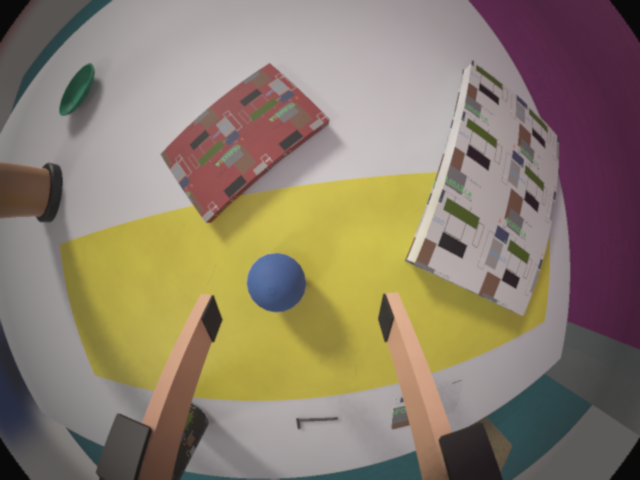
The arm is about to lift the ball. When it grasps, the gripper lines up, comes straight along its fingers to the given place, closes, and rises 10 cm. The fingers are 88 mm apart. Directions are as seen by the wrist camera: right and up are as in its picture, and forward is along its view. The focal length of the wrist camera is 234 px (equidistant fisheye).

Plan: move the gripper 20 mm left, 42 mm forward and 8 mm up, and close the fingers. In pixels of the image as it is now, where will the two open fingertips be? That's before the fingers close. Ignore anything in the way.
(216, 280) and (337, 280)

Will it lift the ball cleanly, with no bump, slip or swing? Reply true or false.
true

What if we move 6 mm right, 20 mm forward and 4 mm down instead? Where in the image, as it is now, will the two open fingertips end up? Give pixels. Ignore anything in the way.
(240, 306) and (380, 304)

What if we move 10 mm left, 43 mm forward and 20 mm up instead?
(228, 263) and (350, 261)
